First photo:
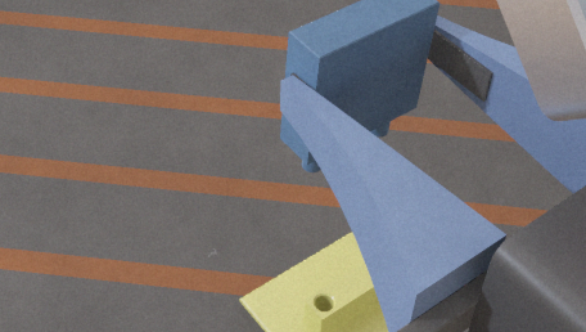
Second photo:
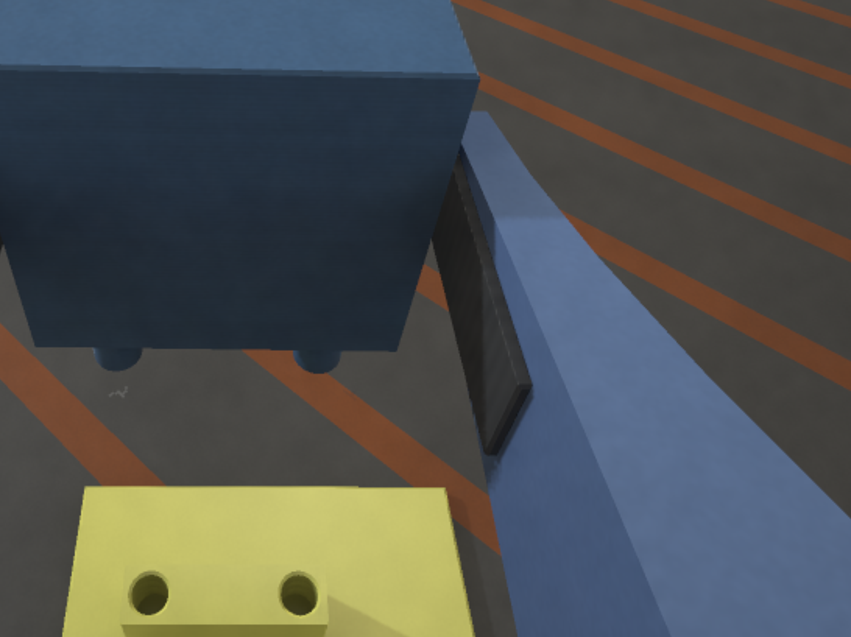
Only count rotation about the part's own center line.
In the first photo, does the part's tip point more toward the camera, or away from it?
Away

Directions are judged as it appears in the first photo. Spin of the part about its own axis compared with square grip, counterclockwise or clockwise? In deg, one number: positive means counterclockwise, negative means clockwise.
0
